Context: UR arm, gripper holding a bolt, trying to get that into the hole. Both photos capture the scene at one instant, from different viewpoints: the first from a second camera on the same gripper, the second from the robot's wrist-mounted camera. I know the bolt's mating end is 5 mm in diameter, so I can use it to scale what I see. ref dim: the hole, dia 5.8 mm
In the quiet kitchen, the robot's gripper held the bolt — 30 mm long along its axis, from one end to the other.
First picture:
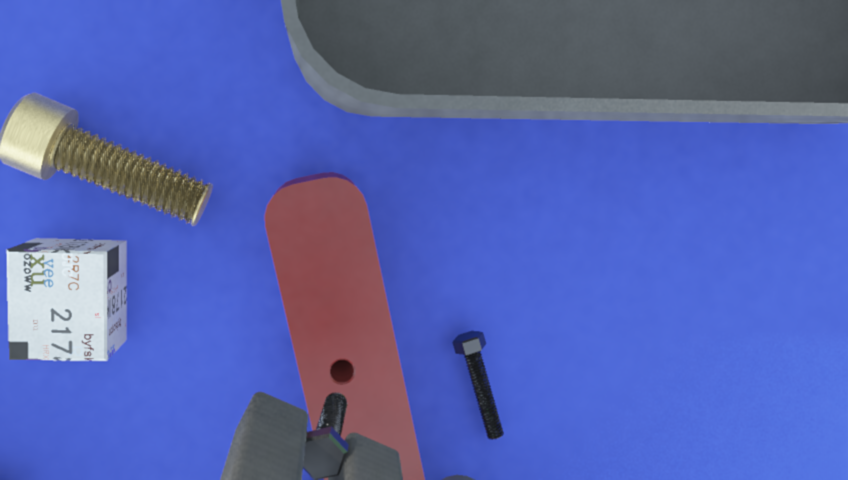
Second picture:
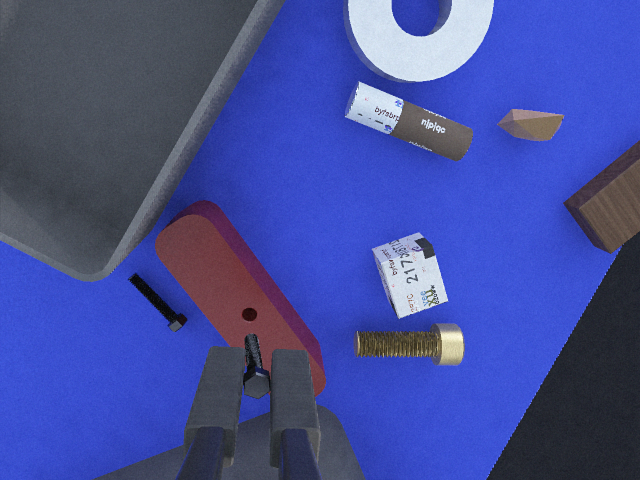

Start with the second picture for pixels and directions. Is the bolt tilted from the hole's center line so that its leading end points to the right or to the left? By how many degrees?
6° left
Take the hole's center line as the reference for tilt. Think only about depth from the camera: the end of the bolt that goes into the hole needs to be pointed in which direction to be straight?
Toward the camera
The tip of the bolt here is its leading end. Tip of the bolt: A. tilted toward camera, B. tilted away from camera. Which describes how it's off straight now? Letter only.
B
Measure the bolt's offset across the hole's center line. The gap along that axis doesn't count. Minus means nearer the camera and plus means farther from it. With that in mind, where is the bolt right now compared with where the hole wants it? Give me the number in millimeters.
-1.1 mm
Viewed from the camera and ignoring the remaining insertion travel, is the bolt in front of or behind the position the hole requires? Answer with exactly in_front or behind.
in_front
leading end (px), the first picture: (336, 403)
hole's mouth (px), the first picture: (342, 371)
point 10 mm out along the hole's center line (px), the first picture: (343, 384)
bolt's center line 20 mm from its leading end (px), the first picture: (327, 437)
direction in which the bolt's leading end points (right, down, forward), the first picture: [-0.02, -0.11, 0.99]
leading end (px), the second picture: (251, 339)
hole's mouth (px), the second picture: (249, 315)
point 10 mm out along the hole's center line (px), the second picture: (248, 326)
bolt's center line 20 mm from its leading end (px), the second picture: (254, 368)
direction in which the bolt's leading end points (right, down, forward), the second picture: [-0.19, -0.25, 0.95]
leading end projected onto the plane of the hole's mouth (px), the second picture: (254, 313)
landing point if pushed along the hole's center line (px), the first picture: (333, 372)
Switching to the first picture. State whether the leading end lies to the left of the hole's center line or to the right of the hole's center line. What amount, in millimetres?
2.0 mm left
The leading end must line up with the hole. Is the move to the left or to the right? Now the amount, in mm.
2.0 mm right
